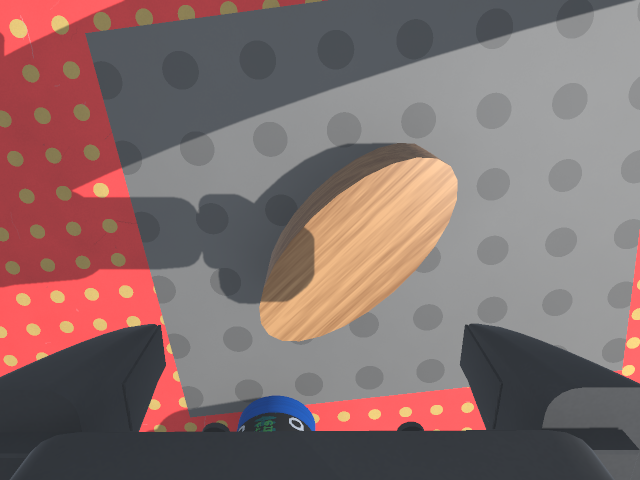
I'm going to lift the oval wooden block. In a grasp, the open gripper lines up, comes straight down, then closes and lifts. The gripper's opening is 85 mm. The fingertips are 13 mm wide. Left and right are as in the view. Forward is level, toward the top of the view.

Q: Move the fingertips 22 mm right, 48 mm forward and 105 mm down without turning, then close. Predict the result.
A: It slips out as the fingers close.

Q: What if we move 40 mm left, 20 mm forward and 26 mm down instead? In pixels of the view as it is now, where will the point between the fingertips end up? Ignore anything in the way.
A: (190, 248)
